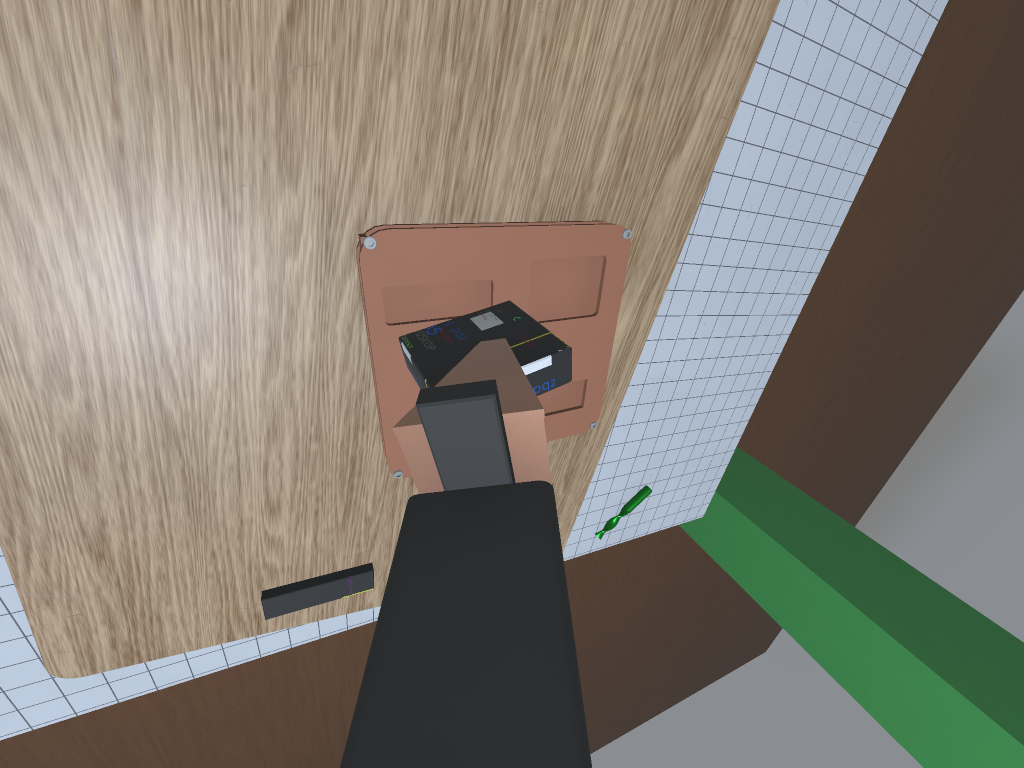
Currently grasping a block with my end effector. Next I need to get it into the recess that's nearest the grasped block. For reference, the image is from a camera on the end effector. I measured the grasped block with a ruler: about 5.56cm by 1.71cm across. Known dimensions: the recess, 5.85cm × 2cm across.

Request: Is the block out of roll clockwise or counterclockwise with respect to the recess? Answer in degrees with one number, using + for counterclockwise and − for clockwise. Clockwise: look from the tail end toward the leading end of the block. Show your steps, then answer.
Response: Across its leading end, its midline runs from (403, 352) to (511, 315)
Matched to the recess, that would run from (401, 342) to (511, 325)
So it's rolled about 11° counterclockwise
So: 11

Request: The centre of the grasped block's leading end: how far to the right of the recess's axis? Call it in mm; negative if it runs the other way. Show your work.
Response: Leading end at (460, 333), recess at (441, 301)
Gap along the axis ≈ 31.6 mm
Pushed straight in, it lands at (441, 311)
Its miss has a component of 1.2 px left
Scale that way ≈ 1.87 px/mm
Offset = 1.2 / 1.87 = 0.6 mm
So: -0.6

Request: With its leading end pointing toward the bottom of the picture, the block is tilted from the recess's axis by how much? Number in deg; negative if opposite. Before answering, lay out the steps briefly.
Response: Leading end at (460, 333)
10 mm back along its center line: (468, 342)
If it were straight, that would be at (467, 341)
The difference has a component of 1.5 px toward the bottom of the picture
At about 2.04 px/mm, that's 1.5 / 2.04 = 0.7 mm
Its tail end leans asin(0.7 / 10) = 4° that way, so its leading end points toward the top of the picture
So: -4

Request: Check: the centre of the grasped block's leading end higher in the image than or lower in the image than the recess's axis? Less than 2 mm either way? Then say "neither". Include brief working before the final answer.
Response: Leading end at (460, 333), recess at (441, 301)
Gap along the axis ≈ 31.6 mm
Pushed straight in, it lands at (441, 311)
Its miss has a component of 9.5 px toward the bottom of the picture
Scale that way ≈ 1.83 px/mm
Offset = 9.5 / 1.83 = 5.2 mm
So: lower

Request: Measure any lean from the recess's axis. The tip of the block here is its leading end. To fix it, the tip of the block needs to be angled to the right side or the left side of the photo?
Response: It needs to be angled to the right side.

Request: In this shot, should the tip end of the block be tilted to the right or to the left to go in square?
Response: It should be tilted to the right.

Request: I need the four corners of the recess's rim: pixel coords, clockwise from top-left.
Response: (381, 287), (493, 278), (492, 314), (385, 326)

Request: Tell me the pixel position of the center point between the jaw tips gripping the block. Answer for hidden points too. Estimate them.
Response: (498, 371)

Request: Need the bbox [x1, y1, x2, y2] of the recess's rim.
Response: [381, 278, 493, 326]

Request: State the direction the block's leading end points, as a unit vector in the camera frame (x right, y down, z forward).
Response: [-0.47, -0.51, 0.72]

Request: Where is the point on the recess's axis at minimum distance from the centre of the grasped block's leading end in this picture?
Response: (460, 322)
